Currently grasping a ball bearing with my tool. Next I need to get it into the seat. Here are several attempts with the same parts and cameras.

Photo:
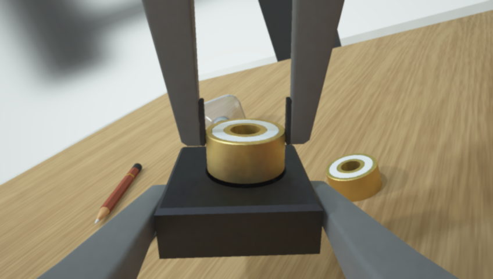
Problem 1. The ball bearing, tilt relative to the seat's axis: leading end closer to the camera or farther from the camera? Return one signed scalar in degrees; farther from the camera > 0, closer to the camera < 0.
0

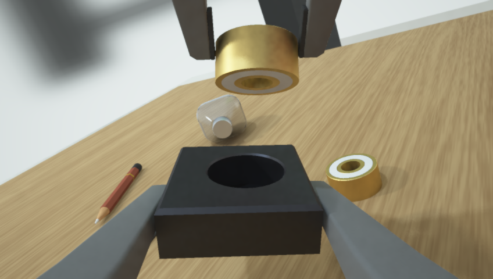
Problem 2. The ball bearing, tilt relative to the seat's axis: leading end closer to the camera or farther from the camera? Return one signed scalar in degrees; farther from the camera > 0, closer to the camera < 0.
-30

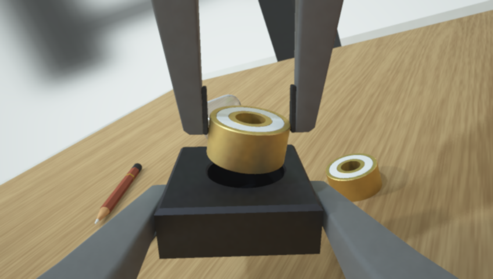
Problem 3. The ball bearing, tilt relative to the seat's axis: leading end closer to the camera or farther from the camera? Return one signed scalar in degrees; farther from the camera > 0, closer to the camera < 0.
3

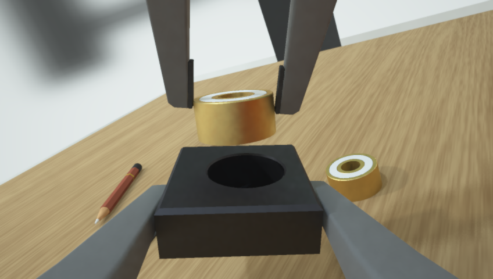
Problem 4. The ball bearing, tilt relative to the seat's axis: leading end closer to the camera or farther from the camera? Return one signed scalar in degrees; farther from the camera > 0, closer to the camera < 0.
-5

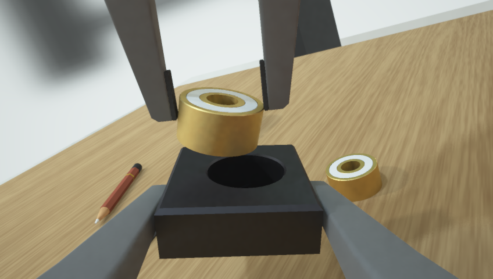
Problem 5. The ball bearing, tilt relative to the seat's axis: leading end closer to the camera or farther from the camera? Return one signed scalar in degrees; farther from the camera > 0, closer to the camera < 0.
4

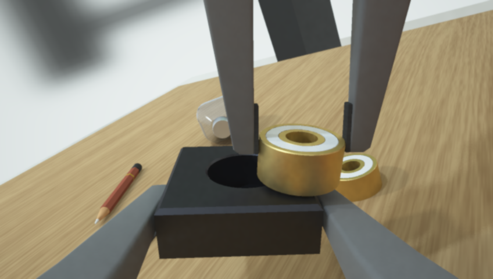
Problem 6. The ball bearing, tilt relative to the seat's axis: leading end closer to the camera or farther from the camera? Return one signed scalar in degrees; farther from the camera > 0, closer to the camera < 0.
1
